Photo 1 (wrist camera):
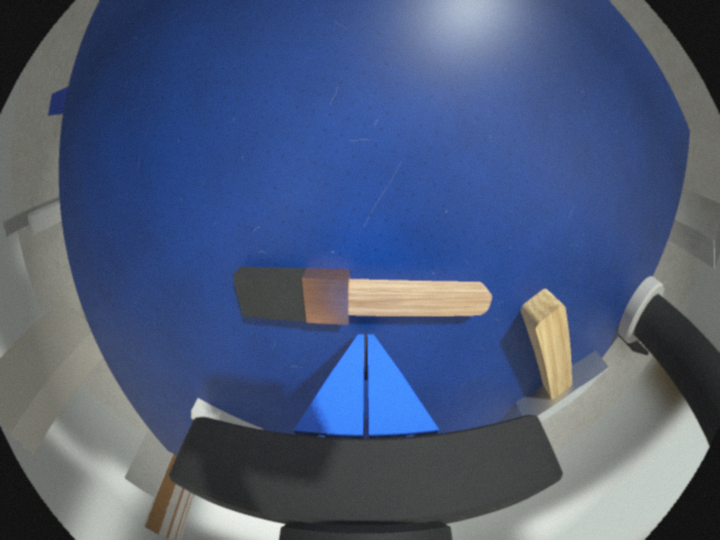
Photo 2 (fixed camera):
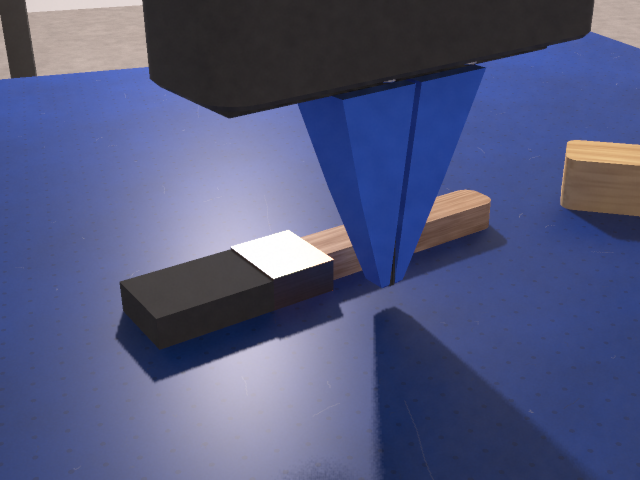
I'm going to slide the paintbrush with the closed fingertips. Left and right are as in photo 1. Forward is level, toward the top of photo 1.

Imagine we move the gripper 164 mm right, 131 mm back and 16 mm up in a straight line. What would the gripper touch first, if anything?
Nothing
